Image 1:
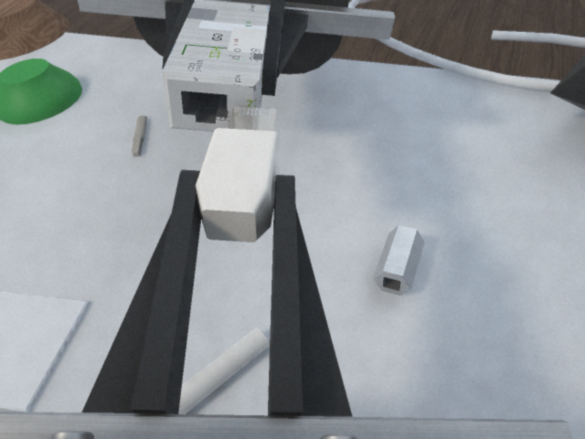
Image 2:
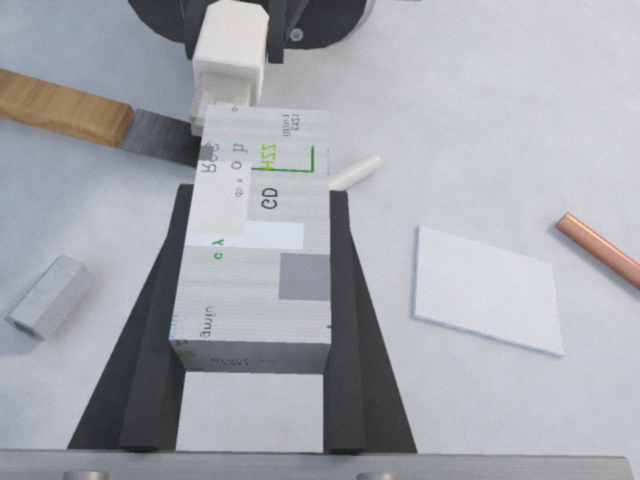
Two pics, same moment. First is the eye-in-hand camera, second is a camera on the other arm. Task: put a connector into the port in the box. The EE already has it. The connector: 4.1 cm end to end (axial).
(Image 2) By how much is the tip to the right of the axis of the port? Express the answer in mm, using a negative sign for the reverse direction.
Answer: -14
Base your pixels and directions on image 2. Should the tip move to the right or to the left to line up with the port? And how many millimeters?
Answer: 14 mm right
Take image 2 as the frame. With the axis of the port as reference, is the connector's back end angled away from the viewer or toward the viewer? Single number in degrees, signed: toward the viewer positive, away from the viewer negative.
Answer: 0
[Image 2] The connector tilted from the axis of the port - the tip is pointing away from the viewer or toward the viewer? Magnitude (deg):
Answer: 0°
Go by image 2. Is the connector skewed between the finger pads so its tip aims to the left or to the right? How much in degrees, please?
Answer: 5° left
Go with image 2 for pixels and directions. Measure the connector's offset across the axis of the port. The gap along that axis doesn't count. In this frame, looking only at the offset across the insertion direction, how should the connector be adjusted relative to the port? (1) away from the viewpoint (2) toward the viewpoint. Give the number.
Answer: 2
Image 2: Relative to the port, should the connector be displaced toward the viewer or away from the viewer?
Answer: Toward the viewer
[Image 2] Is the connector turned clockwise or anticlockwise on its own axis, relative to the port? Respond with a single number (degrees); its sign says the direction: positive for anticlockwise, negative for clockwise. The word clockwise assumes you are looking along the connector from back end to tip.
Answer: 4
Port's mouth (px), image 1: [204, 104]
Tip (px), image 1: [255, 117]
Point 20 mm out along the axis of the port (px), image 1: [191, 149]
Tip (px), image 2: [216, 129]
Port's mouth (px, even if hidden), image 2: [277, 130]
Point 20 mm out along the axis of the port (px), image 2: [281, 69]
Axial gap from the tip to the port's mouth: 1 mm
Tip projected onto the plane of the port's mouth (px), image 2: [215, 133]
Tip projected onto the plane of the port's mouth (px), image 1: [256, 115]
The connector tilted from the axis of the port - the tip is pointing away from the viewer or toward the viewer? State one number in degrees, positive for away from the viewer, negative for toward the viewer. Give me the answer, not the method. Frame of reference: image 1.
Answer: -1
